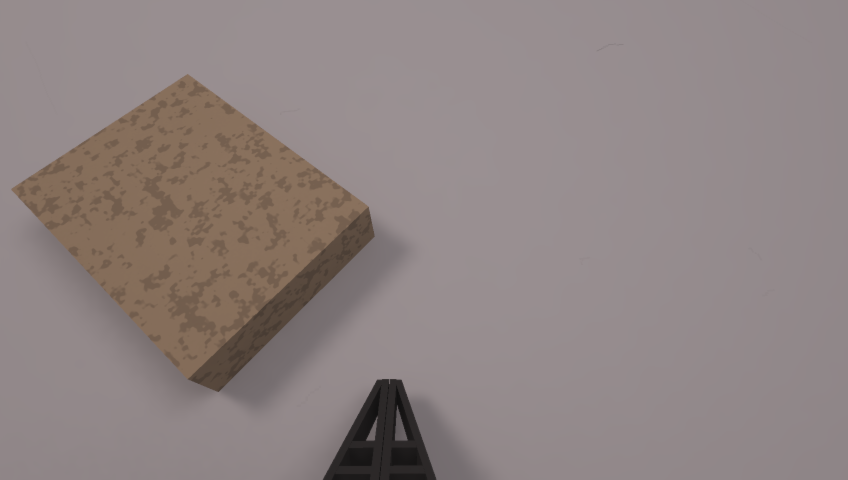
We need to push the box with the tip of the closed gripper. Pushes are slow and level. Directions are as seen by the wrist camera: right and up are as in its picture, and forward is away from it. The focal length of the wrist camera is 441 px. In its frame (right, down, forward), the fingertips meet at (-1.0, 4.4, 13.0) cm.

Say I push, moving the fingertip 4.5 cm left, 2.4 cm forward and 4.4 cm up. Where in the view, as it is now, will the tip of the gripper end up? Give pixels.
(266, 240)

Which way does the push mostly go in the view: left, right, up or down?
up

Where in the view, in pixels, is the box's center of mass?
(201, 213)

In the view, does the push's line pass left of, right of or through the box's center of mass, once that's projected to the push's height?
Right of it

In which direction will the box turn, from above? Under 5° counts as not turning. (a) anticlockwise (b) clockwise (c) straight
a

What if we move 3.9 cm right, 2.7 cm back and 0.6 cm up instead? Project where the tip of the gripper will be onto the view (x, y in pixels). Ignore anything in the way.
(545, 402)
